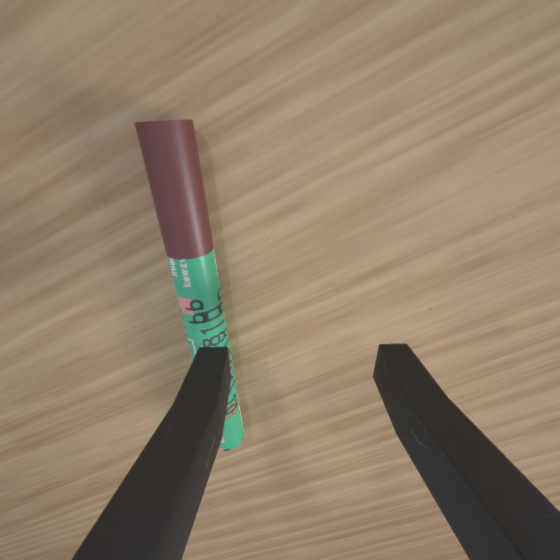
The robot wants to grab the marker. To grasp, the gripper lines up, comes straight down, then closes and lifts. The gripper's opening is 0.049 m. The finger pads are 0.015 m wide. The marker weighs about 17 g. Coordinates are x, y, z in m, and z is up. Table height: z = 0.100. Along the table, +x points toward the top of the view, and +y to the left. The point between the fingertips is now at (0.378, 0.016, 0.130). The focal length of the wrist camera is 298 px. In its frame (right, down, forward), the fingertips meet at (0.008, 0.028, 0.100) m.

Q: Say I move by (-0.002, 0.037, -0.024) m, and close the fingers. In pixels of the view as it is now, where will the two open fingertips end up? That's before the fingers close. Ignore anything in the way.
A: (145, 327) and (266, 325)

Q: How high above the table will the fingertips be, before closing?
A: 0.006 m

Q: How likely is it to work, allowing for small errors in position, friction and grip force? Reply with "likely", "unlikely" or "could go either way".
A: likely
